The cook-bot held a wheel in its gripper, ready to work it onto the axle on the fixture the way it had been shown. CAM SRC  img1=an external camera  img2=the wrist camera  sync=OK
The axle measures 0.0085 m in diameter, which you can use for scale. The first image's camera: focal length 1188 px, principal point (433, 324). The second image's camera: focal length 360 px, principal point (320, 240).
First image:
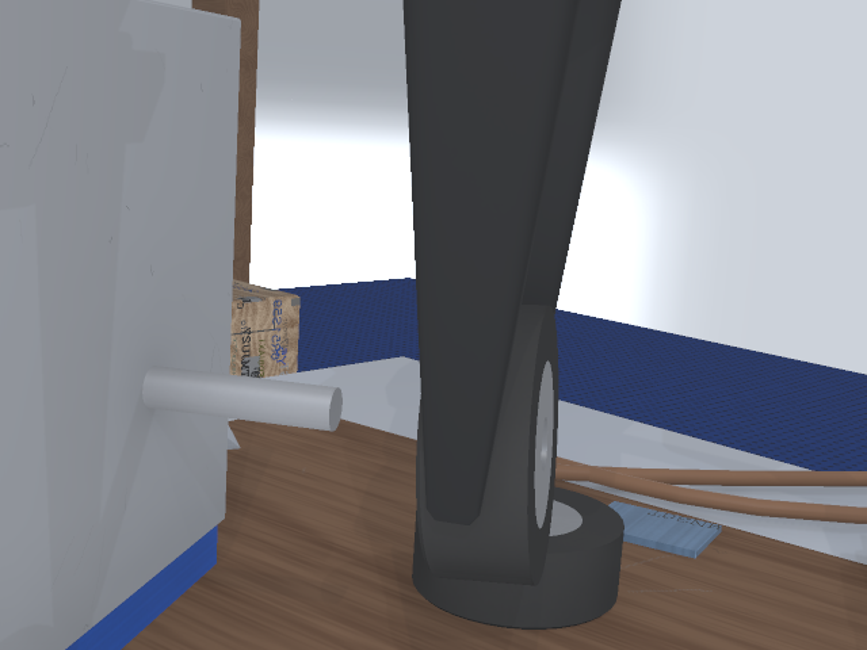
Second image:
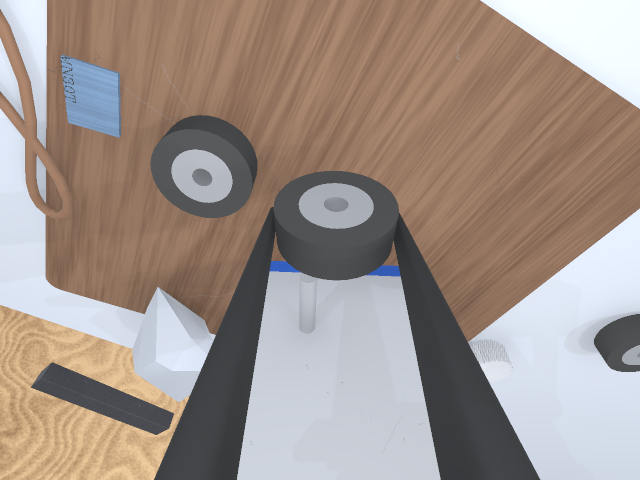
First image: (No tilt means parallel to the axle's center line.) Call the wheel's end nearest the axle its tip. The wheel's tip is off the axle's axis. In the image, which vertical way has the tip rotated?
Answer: Down
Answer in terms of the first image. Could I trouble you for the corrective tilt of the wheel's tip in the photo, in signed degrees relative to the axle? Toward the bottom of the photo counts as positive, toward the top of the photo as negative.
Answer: -4°
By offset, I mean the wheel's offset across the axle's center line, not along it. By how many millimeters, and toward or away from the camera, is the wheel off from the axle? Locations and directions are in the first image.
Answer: 10 mm toward the camera.
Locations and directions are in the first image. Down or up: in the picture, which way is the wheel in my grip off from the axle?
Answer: down
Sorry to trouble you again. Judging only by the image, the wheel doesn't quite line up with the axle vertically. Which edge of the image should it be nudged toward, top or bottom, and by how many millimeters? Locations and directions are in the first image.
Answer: Top, 3 mm
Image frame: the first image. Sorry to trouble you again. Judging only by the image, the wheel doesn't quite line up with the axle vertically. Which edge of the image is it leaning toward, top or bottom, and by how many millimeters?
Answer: Bottom, 3 mm
